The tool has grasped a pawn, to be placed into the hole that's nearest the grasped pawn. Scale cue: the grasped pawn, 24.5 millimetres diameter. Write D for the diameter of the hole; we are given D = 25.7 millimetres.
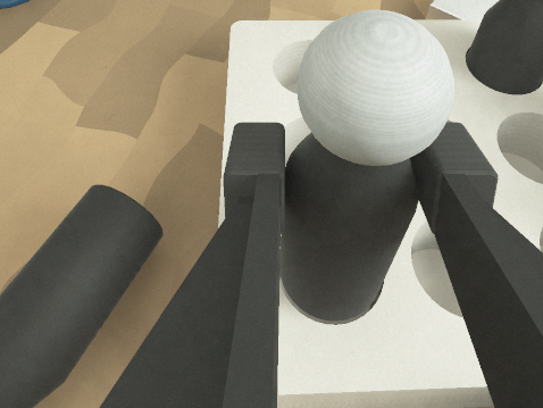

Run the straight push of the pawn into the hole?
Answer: Yes. It's lined up and straight, so guide it straight in.
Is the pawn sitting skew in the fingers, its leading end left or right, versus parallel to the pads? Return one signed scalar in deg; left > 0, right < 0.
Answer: 2
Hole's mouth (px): (330, 266)
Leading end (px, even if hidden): (330, 266)
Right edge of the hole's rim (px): (383, 282)
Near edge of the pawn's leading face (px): (318, 316)
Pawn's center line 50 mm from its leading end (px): (358, 149)
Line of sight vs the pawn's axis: 22°
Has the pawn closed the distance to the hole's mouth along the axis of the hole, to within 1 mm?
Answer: Yes
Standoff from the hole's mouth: 0.02 cm
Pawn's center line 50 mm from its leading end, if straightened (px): (358, 149)
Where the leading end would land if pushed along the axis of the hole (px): (330, 266)
